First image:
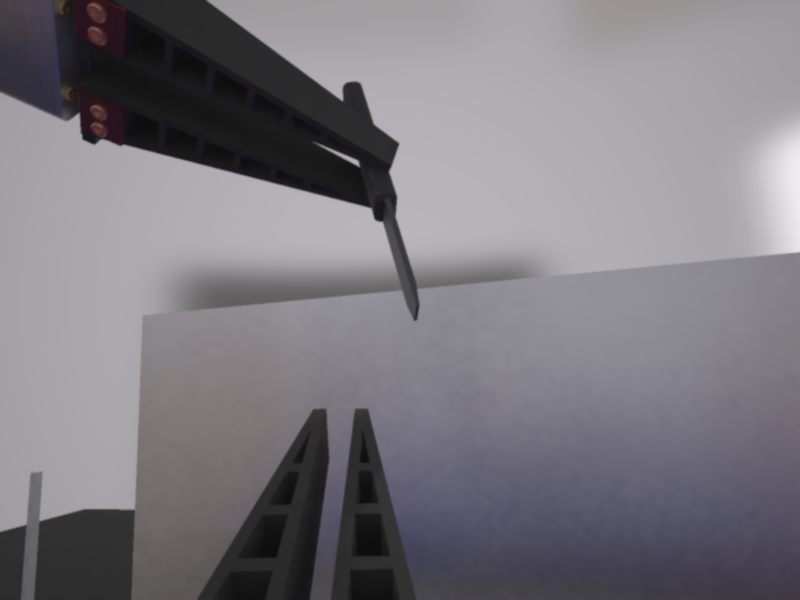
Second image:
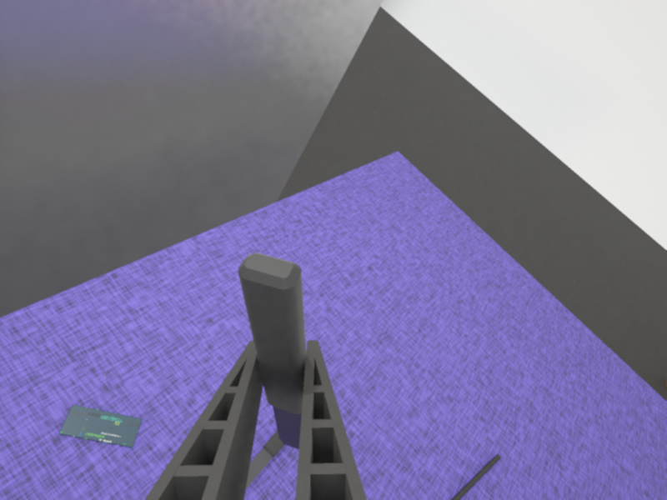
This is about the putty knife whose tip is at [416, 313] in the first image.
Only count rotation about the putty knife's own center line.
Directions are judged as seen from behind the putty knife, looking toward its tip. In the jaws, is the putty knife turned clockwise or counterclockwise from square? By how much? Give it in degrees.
19.9° clockwise
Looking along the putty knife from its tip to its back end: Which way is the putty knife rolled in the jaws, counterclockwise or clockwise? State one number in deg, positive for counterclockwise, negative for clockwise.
+19.9
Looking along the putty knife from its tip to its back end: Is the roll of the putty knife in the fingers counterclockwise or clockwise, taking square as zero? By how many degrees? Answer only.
19.9° counterclockwise
